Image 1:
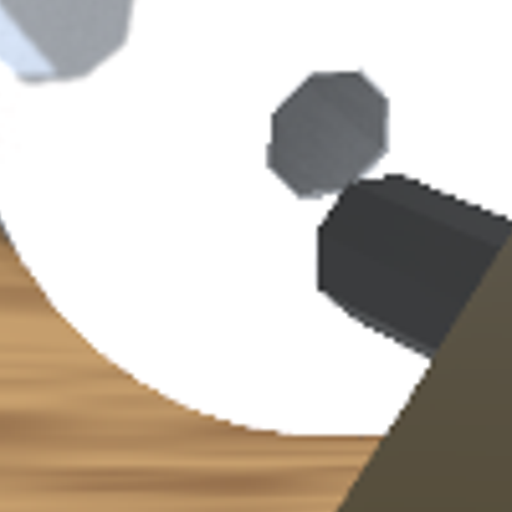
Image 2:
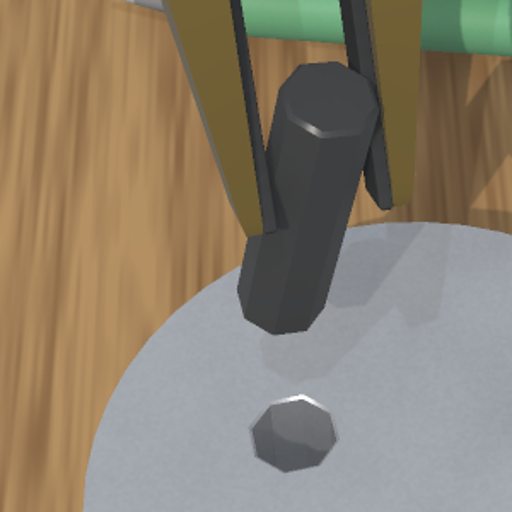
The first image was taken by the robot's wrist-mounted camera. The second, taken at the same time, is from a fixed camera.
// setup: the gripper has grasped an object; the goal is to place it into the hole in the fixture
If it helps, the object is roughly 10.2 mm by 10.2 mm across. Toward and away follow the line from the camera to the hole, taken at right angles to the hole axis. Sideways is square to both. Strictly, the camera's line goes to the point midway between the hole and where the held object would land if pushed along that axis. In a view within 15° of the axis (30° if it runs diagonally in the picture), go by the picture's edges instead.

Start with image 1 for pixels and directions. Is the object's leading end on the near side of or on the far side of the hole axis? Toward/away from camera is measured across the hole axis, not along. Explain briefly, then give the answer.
Image 1: tip at (372, 244), hole at (330, 134)
Image 2: tip at (280, 300), hole at (293, 433)
Let g be the gap along the axis, d the offset away from image 1's camera, and s the offset downward in image 1
s ≈ 3.9 mm
In image 1 it looks 7.7 mm out along the axis: 0.54 g + 0.84 d - 0.02 s = 7.7
In image 2 it looks 16.4 mm out along the axis: 0.52 g - 0.68 d + 0.51 s = 16.4
Solving: g = 21.6 mm, d = -4.6 mm
Answer: near side
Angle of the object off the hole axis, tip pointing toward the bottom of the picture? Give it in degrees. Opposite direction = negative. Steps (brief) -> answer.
Tip at (372, 244)
10 mm back along its center line: (444, 277)
If it were straight, that would be at (433, 302)
The difference has a component of 25.9 px toward the top of the picture
At about 14.74 px/mm, that's 25.9 / 14.74 = 1.8 mm
Its rear end leans asin(1.8 / 10) = 10° that way, so its tip points toward the bottom of the picture
Answer: 10
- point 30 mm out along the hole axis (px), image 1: (498, 288)
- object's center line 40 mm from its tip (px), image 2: (328, 101)
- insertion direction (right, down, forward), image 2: [-0.04, 0.62, 0.78]
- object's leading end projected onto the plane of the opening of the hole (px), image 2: (288, 394)
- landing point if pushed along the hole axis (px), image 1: (263, 137)
